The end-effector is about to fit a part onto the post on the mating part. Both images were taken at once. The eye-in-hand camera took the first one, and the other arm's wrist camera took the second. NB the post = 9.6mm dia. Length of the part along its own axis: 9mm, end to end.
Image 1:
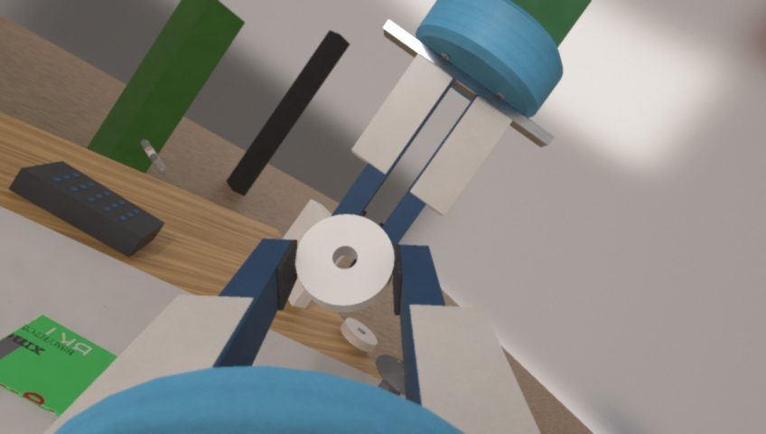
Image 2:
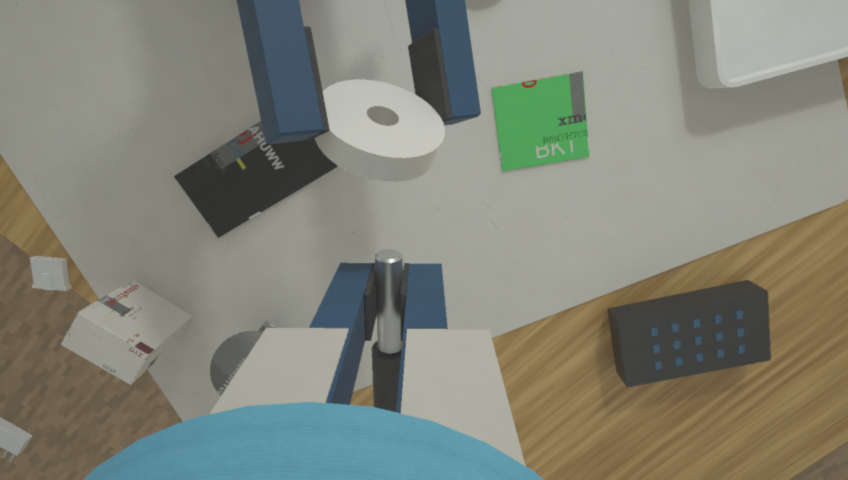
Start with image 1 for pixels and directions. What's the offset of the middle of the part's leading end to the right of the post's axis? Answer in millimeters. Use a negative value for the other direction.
0
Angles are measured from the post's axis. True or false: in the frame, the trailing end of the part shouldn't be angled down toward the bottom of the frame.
False
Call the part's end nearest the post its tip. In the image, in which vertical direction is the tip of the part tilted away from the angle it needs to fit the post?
Down
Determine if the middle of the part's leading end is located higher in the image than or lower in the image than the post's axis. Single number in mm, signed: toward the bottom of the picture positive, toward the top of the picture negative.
7
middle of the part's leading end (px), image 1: (346, 266)
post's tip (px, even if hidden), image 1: (352, 246)
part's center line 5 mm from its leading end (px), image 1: (345, 261)
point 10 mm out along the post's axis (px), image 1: (351, 247)
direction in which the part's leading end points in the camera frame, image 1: [-0.02, 0.48, 0.88]
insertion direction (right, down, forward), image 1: [-0.02, 0.03, 1.00]
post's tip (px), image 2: (388, 254)
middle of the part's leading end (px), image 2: (376, 140)
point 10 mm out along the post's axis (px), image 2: (388, 227)
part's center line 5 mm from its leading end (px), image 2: (380, 127)
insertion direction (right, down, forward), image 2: [-0.01, 0.91, 0.41]
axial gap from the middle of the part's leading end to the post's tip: 38 mm
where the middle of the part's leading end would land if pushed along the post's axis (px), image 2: (379, 246)
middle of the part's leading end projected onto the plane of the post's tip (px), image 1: (351, 259)
